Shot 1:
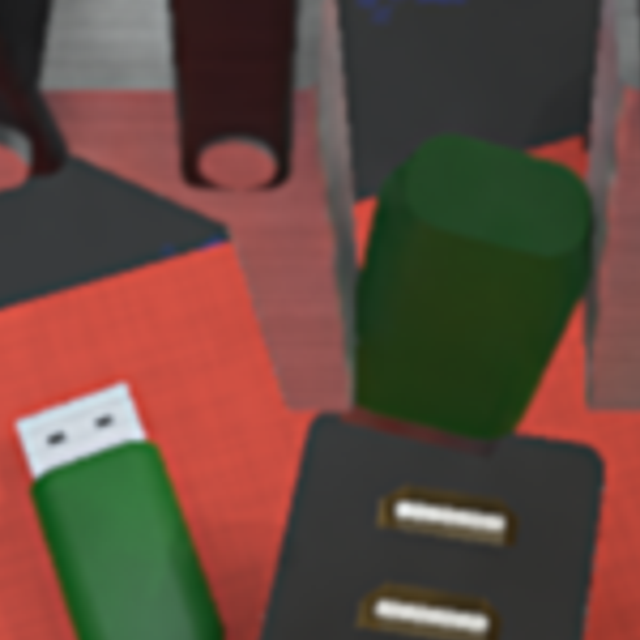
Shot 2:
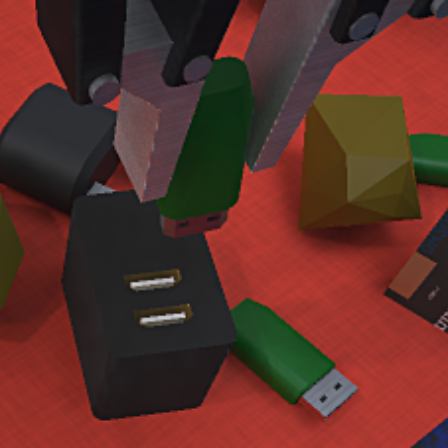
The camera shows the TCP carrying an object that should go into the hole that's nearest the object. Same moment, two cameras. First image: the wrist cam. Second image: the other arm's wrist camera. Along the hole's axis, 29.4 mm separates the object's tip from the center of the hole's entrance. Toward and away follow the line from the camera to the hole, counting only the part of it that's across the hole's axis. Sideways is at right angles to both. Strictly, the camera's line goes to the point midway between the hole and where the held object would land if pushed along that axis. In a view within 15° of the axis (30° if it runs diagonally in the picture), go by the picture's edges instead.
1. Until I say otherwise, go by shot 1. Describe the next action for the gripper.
Swing the object's top 10 degrees left and 3 degrees away from the camera, pivoting on its tip. Move the object 2.3 mm right and 2.9 mm away from the camera. Then guide it straight in.

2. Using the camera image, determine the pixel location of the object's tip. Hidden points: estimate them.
[420, 418]

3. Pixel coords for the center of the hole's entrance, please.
[450, 513]

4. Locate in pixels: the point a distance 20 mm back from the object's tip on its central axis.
[454, 321]

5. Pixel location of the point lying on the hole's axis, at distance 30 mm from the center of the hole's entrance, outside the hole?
[442, 385]

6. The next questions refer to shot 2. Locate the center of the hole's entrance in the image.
[163, 316]

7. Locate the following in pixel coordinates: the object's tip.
[194, 226]

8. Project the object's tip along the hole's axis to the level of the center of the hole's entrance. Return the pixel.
[166, 304]

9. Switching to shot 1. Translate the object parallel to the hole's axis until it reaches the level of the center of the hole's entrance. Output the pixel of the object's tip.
[430, 541]
